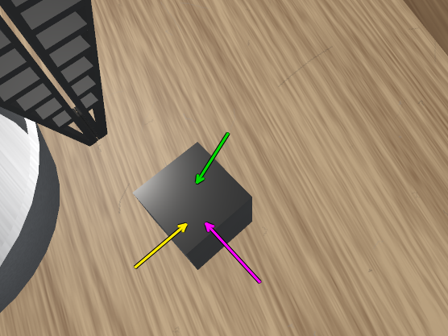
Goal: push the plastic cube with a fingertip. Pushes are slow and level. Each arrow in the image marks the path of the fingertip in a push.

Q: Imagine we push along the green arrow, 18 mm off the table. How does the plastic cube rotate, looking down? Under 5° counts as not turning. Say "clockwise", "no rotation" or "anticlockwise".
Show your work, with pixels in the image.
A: The push goes from (227, 133) to (197, 182).
In the image, it goes mostly down.
The center of mass is at (197, 208).
The push's line passes left of the center of mass.
Pushing down, left of the center of mass, turns it counterclockwise.
Answer: anticlockwise
